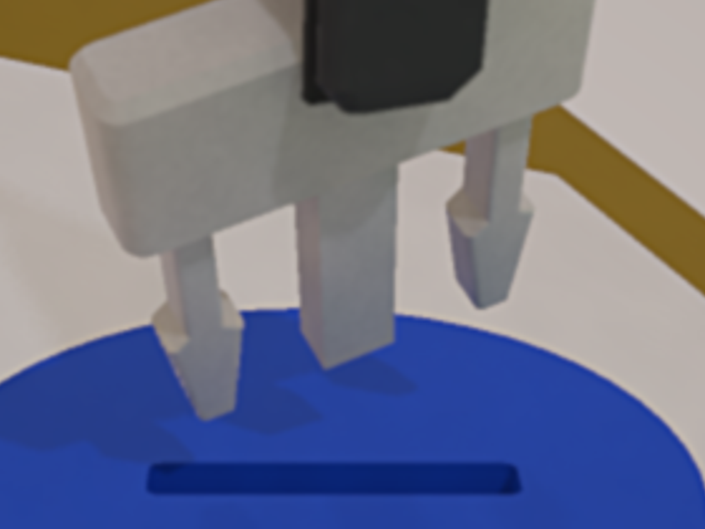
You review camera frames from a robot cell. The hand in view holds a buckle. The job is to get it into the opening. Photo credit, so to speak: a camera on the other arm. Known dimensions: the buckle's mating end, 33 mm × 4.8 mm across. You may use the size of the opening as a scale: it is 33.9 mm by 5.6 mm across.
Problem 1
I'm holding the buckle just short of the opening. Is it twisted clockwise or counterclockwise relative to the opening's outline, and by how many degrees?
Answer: Counterclockwise, 24 degrees.
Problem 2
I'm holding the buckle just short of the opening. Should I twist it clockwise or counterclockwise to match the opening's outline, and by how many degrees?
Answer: Clockwise, 24 degrees.
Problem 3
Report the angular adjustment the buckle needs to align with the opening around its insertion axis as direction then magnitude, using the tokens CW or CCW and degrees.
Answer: CW 24
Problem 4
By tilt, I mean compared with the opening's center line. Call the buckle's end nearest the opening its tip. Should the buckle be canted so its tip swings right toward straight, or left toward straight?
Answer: Left
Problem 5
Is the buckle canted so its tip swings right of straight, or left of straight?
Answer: Right
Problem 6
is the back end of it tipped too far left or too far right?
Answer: left
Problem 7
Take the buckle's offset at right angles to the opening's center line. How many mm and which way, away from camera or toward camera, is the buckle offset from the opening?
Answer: 2 mm away from the camera.
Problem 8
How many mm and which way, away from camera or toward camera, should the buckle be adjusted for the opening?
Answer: 2 mm toward the camera.
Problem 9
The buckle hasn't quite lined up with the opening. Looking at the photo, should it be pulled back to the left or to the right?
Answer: It should be pulled back to the left.
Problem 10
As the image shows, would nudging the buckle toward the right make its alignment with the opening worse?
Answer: Yes
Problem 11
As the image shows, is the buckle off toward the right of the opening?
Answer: Yes
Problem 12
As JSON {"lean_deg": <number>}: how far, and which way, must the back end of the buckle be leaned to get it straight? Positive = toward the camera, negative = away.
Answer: {"lean_deg": -26}
